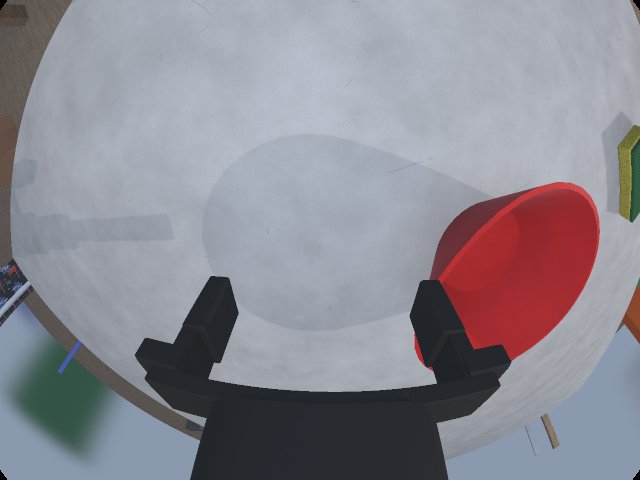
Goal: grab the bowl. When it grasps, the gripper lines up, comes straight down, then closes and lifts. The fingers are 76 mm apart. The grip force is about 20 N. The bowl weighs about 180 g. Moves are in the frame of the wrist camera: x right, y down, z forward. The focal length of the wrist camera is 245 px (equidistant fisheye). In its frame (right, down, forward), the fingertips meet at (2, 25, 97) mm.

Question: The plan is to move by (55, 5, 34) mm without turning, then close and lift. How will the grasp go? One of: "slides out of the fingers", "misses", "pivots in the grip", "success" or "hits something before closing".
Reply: pivots in the grip

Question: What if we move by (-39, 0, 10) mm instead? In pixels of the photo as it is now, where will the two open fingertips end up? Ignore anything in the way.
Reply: (173, 287) and (322, 296)

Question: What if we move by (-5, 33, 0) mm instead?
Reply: (230, 362) and (396, 368)

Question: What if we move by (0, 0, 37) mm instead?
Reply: (256, 282) and (390, 284)

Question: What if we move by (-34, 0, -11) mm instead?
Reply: (156, 296) and (336, 310)

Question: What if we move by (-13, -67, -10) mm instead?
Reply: (201, 138) and (388, 133)

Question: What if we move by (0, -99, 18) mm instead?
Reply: (253, 102) and (393, 103)

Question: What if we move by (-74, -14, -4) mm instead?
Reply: (108, 258) and (233, 267)
